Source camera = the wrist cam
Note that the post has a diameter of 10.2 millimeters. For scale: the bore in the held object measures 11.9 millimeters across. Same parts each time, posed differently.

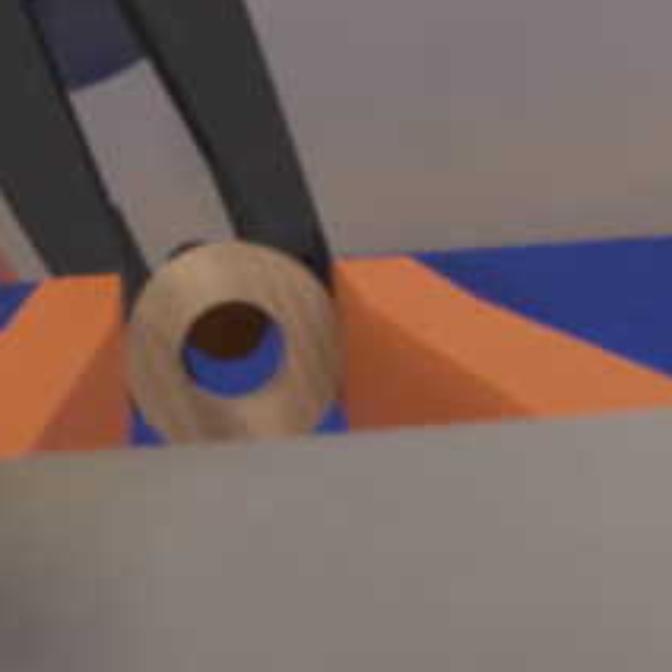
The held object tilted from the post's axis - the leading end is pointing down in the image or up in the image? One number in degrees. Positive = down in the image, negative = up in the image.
0
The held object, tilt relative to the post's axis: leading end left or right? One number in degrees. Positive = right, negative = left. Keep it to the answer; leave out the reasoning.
0
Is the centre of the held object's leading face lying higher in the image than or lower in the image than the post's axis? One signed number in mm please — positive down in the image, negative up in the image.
3.3
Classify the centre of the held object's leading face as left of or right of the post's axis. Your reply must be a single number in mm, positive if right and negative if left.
0.5
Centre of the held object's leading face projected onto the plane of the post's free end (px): (230, 346)
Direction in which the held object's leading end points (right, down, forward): [-0.03, -0.09, 1.00]

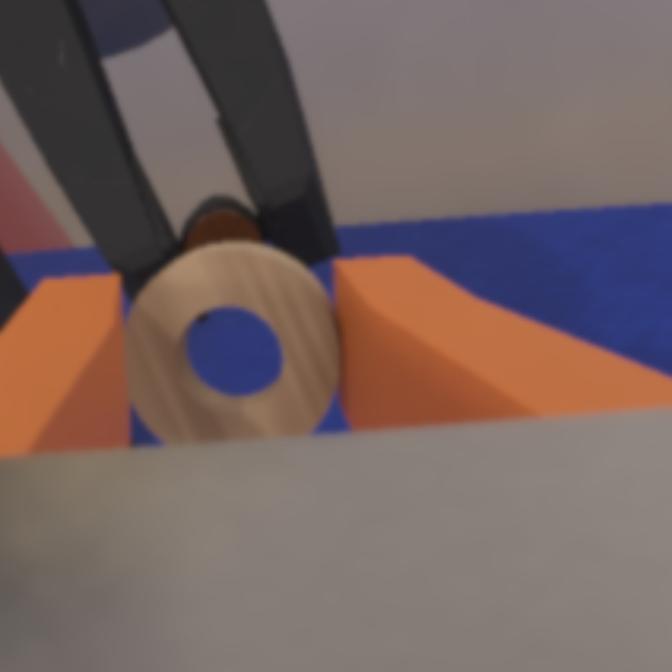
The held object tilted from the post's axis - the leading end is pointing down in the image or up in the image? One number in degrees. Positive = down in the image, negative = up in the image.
-4
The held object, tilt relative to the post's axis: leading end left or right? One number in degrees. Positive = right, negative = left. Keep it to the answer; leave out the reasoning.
8
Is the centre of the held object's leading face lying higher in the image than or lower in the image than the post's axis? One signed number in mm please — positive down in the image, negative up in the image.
9.8
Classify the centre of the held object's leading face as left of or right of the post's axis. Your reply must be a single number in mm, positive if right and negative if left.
1.4
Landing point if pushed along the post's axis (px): (234, 324)
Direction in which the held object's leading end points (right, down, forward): [0.15, -0.18, 0.97]
